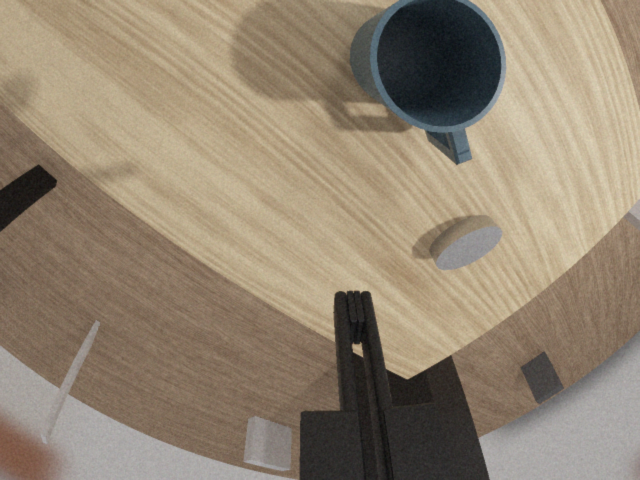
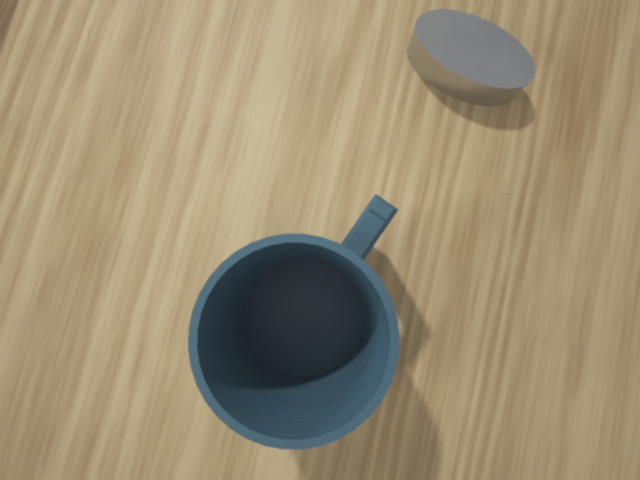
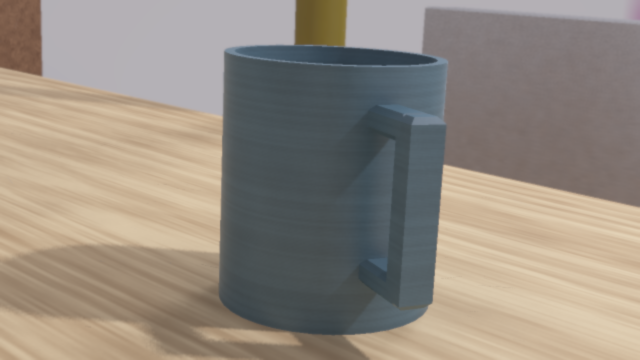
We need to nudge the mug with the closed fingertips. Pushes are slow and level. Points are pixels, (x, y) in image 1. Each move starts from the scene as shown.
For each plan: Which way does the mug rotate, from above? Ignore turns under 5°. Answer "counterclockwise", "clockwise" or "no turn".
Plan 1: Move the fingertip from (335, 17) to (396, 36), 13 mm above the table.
clockwise
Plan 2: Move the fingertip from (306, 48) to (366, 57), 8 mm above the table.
no turn
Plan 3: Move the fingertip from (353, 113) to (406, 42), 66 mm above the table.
clockwise
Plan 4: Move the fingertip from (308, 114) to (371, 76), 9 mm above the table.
no turn
